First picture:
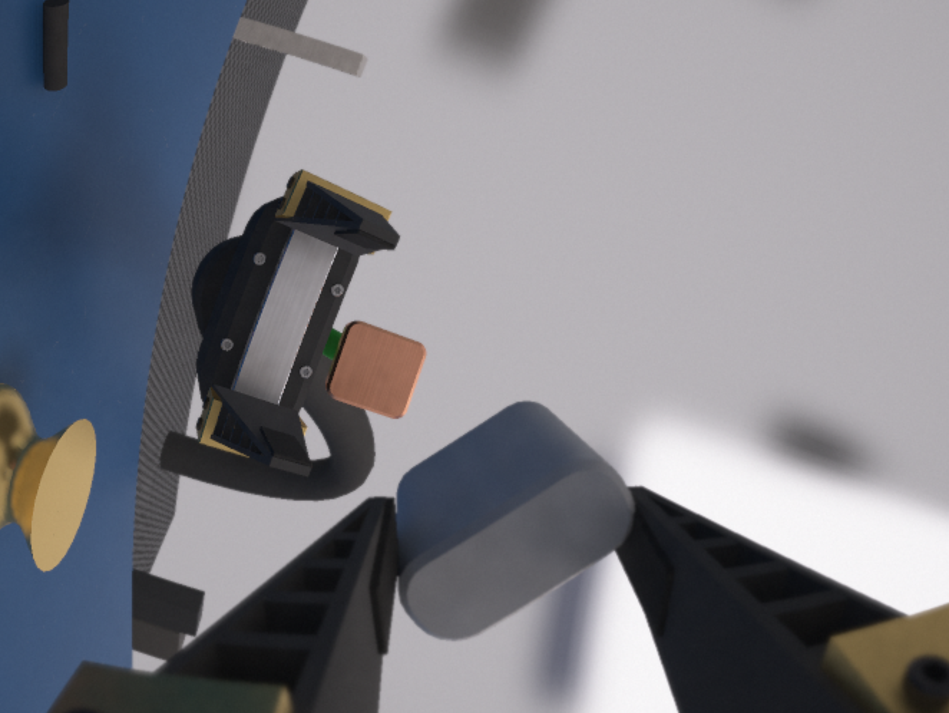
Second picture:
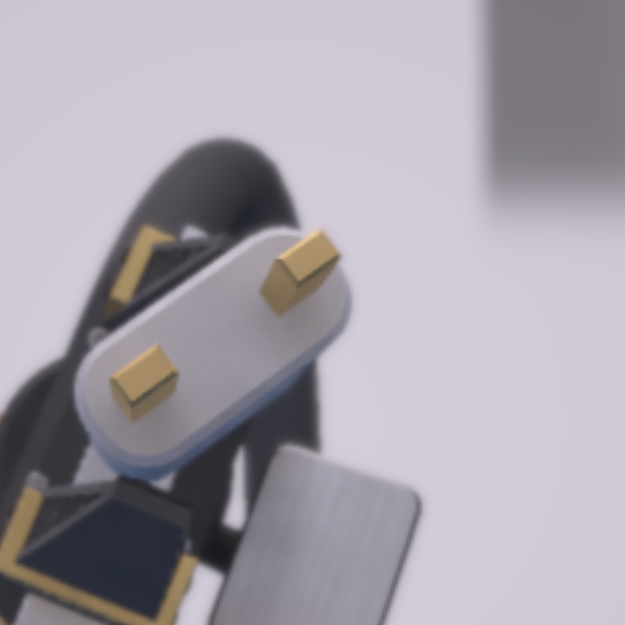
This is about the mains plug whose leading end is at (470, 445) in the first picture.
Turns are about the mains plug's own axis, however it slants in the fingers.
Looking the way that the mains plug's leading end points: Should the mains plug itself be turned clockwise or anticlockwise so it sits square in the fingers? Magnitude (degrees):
31 degrees clockwise
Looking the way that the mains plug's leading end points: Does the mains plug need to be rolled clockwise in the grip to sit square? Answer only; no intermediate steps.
yes
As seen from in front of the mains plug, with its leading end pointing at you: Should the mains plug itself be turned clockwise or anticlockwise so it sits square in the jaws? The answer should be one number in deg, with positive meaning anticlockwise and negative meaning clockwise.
31
